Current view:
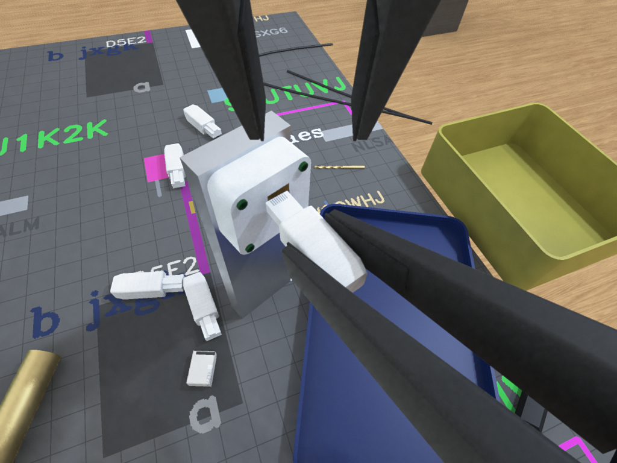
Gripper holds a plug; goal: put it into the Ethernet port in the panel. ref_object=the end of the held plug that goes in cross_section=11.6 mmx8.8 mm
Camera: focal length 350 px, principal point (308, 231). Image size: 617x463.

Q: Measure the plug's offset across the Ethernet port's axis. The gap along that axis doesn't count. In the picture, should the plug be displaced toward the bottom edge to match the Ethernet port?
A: No
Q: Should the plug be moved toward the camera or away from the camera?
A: away from the camera
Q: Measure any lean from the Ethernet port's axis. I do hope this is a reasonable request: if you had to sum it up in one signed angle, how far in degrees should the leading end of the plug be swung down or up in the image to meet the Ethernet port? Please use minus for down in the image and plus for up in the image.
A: -5.4°
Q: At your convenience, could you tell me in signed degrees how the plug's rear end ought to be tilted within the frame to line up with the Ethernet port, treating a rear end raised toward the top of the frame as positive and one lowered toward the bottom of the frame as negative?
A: +5.4°
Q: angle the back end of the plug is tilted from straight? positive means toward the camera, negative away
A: +3.5°
